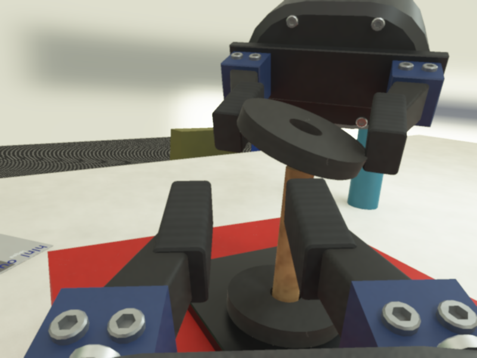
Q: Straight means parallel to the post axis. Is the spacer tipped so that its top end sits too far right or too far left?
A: right
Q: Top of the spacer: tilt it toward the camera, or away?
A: Away
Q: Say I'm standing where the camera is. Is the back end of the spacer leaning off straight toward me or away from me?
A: Toward
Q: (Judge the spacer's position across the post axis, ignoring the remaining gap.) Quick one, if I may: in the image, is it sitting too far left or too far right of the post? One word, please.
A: left
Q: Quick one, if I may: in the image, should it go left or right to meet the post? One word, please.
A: right
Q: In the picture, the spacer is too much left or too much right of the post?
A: Too much left
